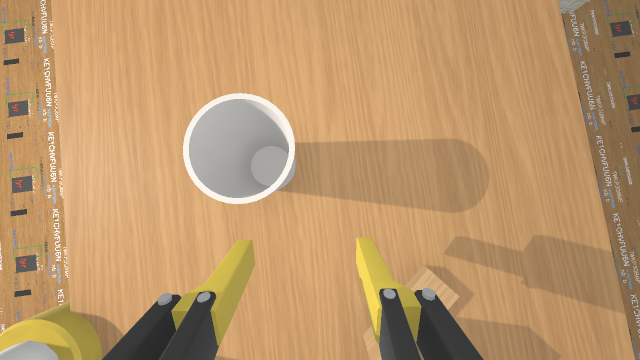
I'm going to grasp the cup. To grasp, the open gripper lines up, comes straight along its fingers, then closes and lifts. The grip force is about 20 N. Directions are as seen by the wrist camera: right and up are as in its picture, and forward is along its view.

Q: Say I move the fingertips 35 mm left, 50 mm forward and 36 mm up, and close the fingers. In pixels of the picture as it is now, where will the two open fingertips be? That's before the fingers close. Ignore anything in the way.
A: (229, 188) and (303, 187)

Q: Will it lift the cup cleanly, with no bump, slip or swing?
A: No
